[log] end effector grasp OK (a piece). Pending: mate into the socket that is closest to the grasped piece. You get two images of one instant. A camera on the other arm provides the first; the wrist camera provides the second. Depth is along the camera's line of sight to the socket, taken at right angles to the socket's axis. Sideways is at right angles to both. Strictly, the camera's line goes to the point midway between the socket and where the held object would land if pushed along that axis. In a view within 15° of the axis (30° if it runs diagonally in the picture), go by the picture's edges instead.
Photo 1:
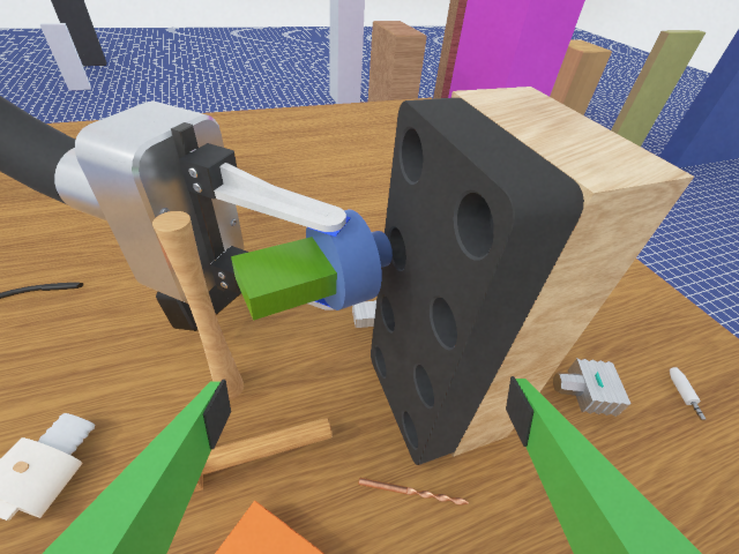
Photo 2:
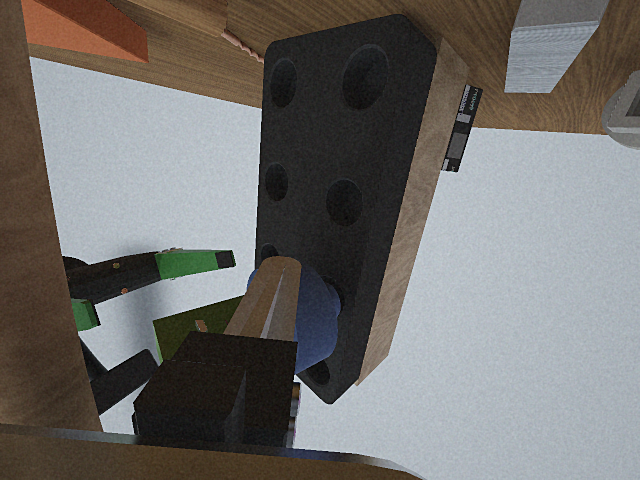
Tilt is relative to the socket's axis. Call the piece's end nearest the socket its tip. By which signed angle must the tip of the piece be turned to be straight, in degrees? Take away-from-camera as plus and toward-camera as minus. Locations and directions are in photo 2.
+7°
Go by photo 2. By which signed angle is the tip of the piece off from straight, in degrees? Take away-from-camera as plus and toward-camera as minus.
-7°
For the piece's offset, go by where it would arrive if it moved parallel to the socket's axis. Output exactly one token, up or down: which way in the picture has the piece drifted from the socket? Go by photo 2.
down
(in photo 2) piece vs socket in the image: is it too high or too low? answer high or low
low
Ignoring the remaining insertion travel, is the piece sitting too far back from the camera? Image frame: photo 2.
No.
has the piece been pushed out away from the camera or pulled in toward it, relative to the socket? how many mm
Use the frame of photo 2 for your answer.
pulled in toward the camera, 5.5 mm
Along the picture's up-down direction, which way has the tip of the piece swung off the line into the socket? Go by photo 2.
Downward
